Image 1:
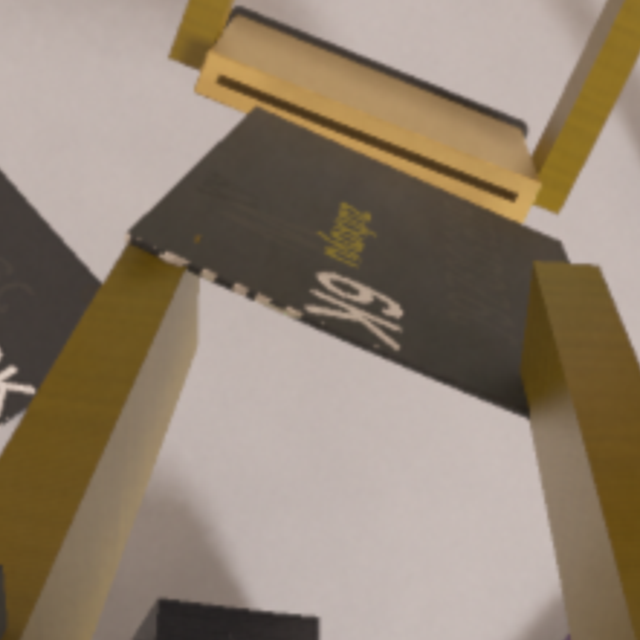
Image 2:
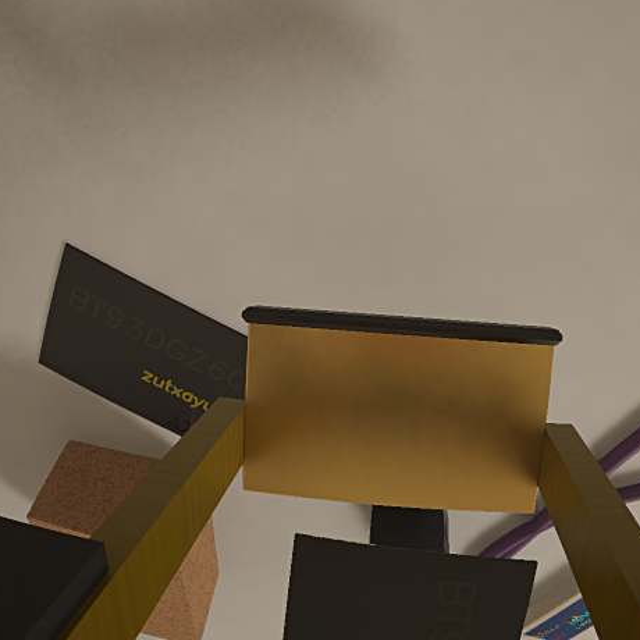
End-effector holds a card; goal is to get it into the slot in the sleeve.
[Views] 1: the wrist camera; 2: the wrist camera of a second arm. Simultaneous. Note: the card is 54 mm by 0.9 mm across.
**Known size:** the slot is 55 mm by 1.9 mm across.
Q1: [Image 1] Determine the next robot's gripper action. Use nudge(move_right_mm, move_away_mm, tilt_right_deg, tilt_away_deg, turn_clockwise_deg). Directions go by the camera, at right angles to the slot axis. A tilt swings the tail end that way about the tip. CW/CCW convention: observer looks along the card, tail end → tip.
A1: nudge(-6.9, -2.7, 2, 6, -1)
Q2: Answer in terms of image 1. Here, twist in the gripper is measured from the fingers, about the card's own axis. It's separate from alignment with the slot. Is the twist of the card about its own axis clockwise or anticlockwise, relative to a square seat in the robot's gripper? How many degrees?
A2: Clockwise, 19.9 degrees
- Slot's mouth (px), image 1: [368, 139]
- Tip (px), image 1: [408, 176]
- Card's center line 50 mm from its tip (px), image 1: [400, 257]
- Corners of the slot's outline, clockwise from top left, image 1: [221, 74], [516, 192], [511, 202], [217, 84]
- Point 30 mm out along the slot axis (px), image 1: [362, 194]
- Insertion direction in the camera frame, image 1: [0.04, -0.18, 0.98]
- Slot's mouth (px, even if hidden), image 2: [388, 499]
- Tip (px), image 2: [418, 550]
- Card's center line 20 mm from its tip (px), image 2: [404, 629]
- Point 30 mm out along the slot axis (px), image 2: [378, 618]
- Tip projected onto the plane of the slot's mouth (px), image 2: [423, 501]
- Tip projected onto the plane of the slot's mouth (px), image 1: [408, 156]
